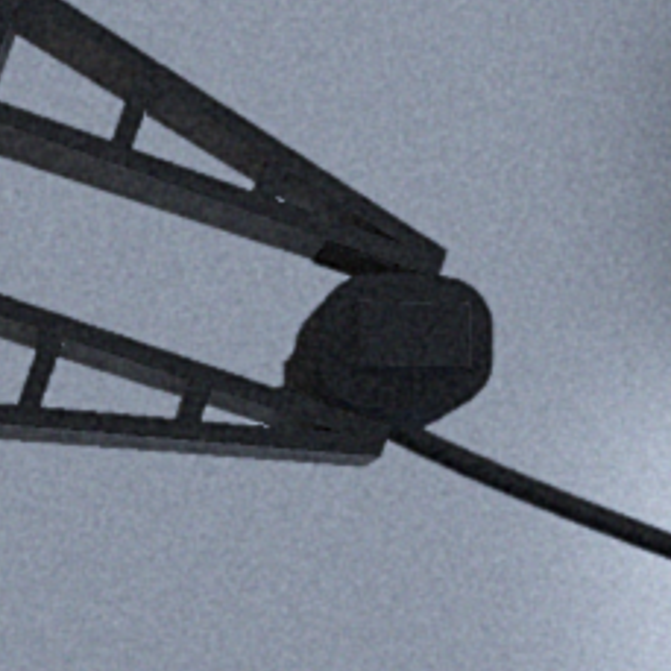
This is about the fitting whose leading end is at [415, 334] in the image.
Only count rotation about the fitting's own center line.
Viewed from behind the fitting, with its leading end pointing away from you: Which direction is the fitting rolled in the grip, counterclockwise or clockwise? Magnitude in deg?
18° clockwise
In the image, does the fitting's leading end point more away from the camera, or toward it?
Toward
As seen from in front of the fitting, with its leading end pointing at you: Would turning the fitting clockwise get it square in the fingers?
Yes
